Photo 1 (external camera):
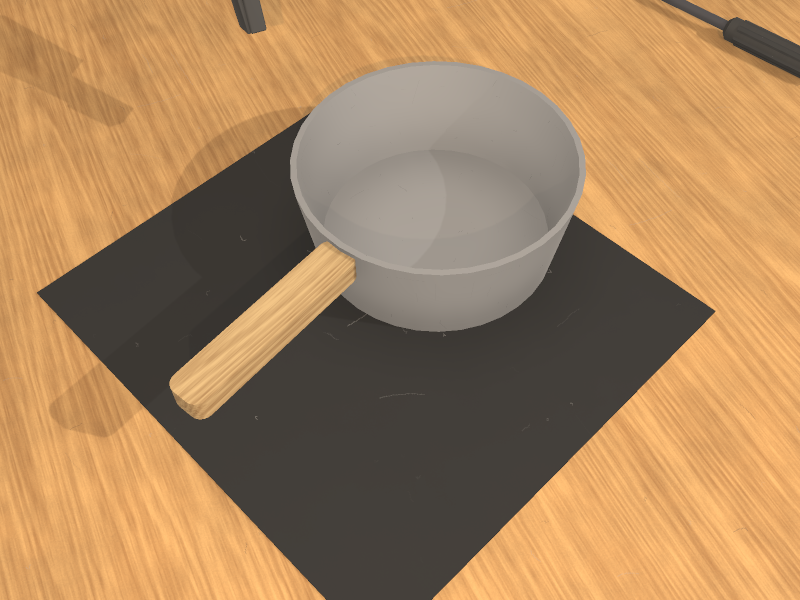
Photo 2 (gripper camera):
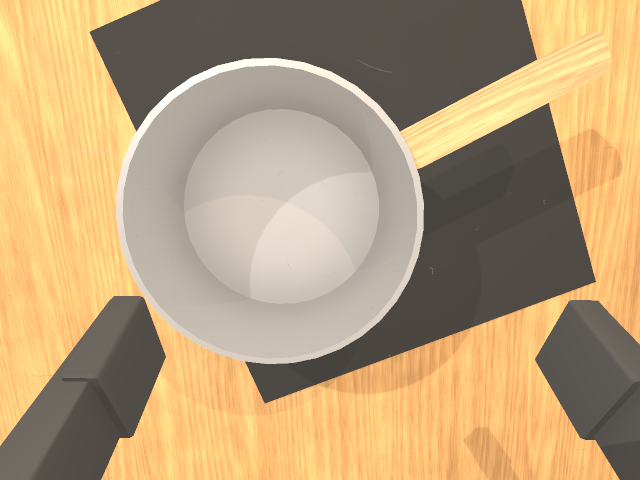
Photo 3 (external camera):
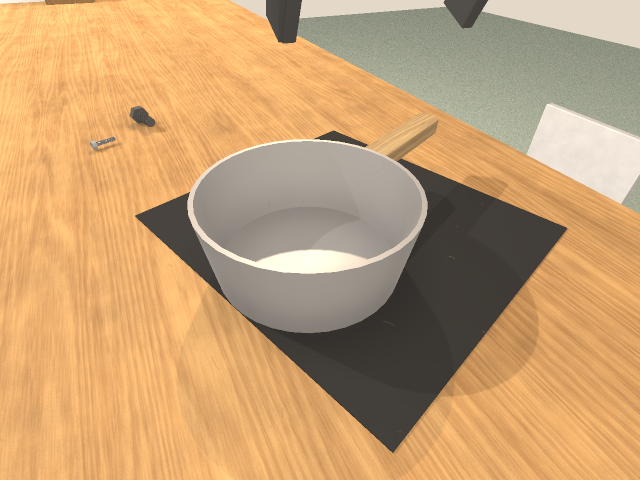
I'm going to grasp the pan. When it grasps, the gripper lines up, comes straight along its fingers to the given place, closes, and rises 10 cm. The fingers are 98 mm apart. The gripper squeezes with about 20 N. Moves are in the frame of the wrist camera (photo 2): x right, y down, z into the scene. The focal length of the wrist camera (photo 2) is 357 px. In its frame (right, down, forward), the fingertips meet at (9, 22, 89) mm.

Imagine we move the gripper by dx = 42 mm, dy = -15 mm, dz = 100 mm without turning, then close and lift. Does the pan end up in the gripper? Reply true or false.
false
